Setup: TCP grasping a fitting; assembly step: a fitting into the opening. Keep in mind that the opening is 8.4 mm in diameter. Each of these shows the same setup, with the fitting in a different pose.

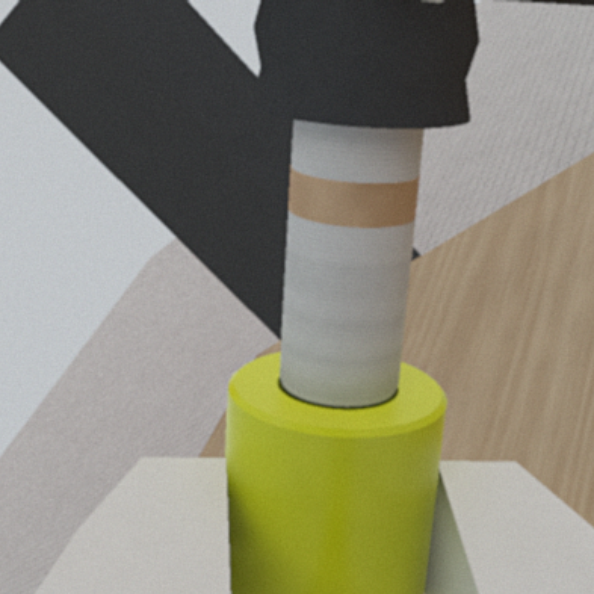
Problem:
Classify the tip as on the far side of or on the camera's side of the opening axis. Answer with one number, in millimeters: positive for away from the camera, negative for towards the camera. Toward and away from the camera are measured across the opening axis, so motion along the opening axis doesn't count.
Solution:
0

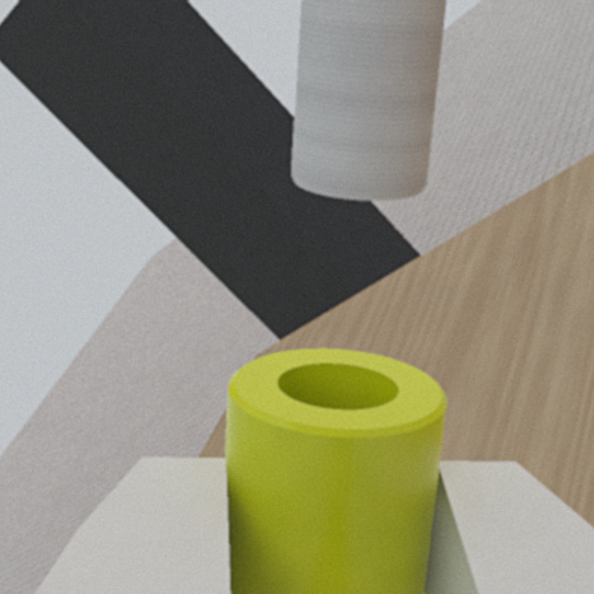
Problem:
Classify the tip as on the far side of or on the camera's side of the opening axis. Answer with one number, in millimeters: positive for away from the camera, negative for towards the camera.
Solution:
-4

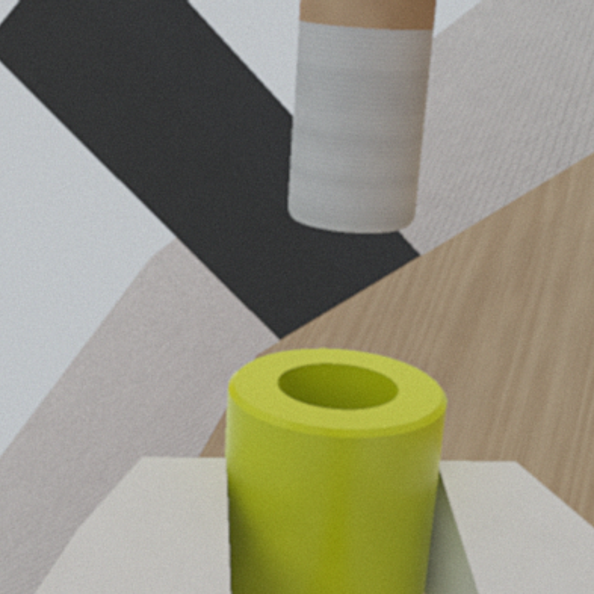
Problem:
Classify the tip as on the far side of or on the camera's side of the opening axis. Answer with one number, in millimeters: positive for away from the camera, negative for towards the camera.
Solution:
0

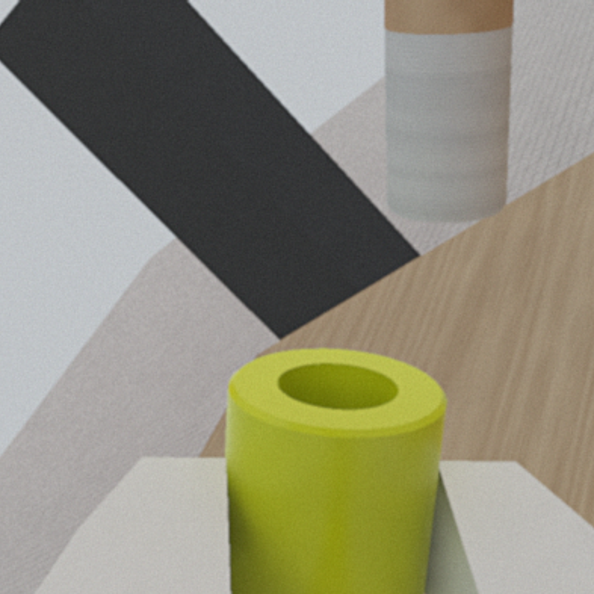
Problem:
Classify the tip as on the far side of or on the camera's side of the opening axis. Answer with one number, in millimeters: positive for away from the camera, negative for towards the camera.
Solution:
5

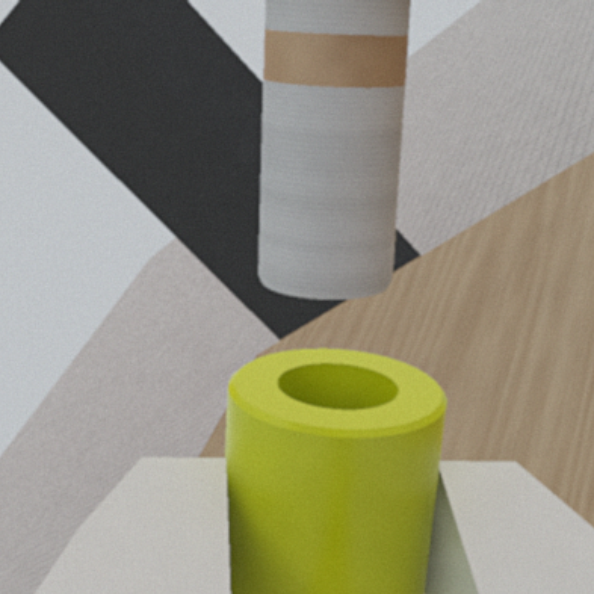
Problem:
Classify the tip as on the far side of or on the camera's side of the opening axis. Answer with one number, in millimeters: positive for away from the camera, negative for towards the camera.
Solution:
-5

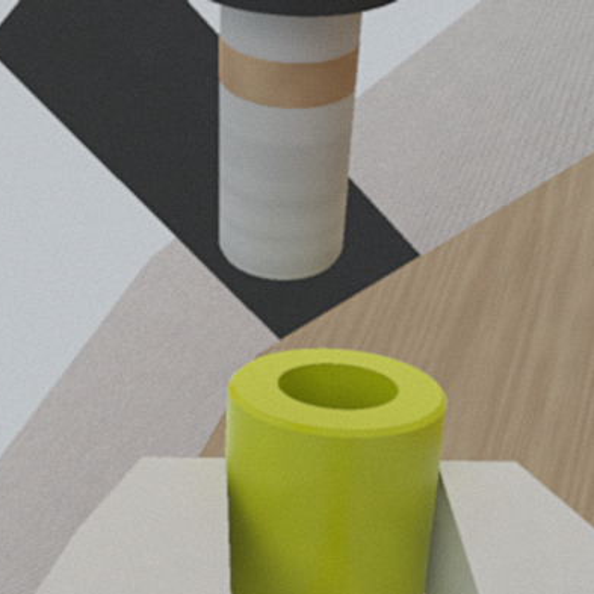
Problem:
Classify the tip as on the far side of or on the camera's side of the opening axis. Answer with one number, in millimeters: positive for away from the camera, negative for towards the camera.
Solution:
2

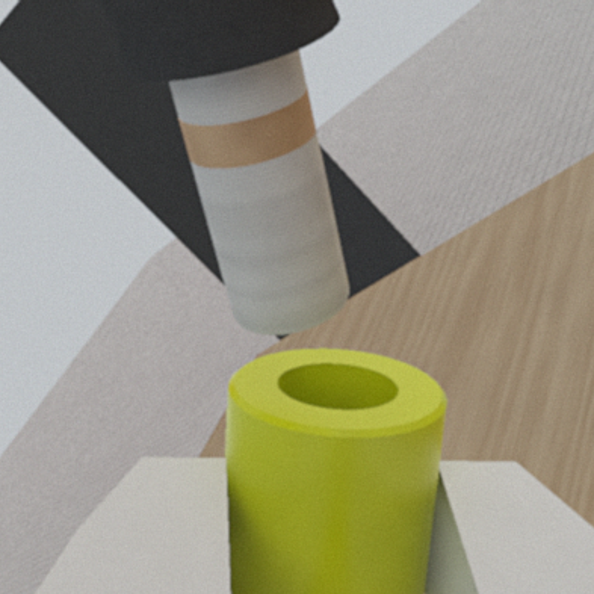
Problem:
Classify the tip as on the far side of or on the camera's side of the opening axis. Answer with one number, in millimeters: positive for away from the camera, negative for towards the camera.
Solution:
2

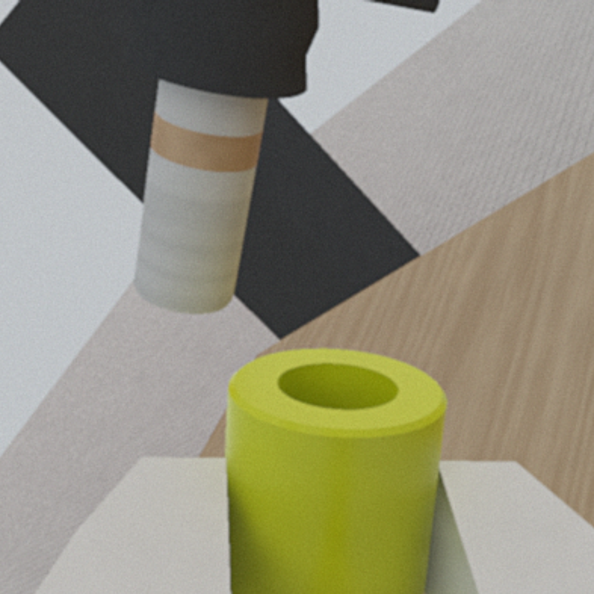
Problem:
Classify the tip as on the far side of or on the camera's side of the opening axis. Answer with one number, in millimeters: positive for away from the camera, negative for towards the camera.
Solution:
17
